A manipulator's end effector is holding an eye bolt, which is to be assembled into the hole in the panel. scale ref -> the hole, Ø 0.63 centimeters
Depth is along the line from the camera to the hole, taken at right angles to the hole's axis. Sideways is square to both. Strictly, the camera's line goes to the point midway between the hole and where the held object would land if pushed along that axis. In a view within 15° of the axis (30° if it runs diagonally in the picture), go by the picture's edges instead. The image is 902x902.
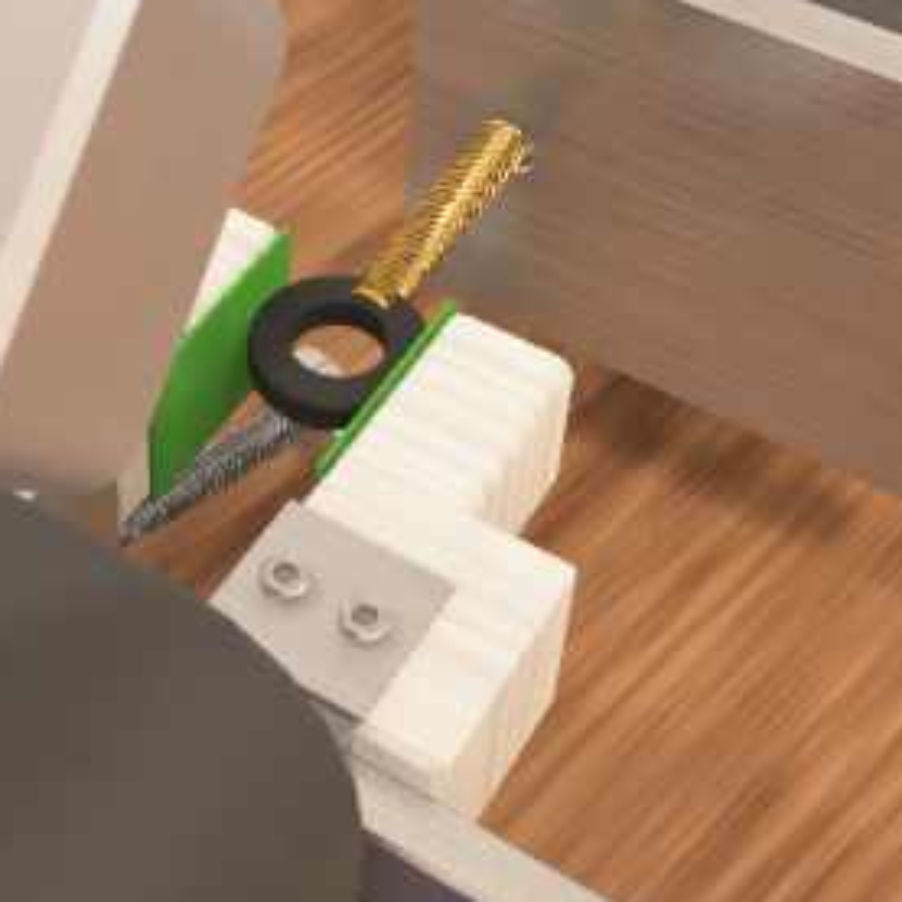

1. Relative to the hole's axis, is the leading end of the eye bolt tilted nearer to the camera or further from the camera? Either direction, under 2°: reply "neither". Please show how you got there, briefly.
If it were straight, the eye bolt would be seen about 47° from end-on
It's seen about 46° from end-on
Its rear end leans 47 - 46 = 1° nearer to the camera, so its leading end points further from the camera
=> neither
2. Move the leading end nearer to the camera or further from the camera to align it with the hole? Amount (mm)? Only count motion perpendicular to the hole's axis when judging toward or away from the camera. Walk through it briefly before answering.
Leading end at (504, 139), hole at (508, 146)
Gap along the axis ≈ 1.2 mm
Pushed straight in, it lands at (509, 133)
Its miss has a component of 10.7 px nearer to the camera
Scale that way ≈ 5.97 px/mm
Offset = 10.7 / 5.97 = 1.8 mm
=> 1.8 mm further
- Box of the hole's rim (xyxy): [484, 124, 533, 168]
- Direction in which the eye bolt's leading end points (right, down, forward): [0.54, -0.56, 0.63]
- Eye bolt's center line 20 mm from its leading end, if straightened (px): (418, 244)
